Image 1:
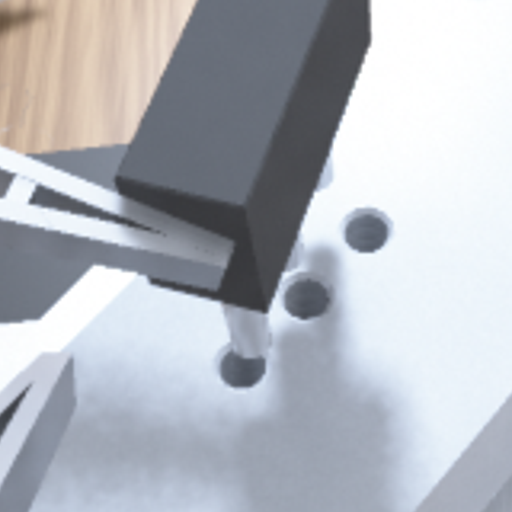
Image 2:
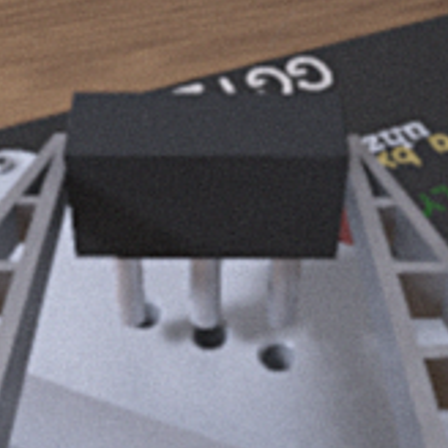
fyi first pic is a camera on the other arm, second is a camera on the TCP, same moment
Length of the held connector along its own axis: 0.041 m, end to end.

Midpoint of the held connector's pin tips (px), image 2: (205, 316)
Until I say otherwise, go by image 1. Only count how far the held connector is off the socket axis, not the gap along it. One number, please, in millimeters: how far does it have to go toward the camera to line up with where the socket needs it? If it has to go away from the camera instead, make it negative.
+2 mm
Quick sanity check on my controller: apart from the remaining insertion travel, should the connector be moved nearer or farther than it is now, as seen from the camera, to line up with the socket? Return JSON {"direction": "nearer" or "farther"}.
{"direction": "nearer"}
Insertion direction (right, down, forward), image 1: [0.03, 0.50, 0.86]
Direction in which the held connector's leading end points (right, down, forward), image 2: [0.01, 0.79, 0.62]
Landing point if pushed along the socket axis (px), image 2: (205, 344)
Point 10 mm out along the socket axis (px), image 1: (298, 255)
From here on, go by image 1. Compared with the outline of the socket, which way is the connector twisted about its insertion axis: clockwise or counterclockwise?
It's twisted counterclockwise.
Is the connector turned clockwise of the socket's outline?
No.
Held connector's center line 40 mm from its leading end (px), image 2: (206, 127)
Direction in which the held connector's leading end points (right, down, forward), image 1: [0.03, 0.50, 0.86]
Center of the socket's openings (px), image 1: (305, 296)
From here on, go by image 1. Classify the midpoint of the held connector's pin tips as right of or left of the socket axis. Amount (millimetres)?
Left, 2 mm
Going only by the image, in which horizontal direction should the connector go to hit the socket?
Rightward
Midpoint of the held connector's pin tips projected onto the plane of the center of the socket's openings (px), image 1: (290, 286)
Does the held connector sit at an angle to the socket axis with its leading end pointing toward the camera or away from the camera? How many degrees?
0.0°
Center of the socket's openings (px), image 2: (210, 334)
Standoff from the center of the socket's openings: 7 mm
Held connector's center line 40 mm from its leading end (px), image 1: (246, 46)
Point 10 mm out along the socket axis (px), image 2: (211, 296)
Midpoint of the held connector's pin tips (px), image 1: (284, 255)
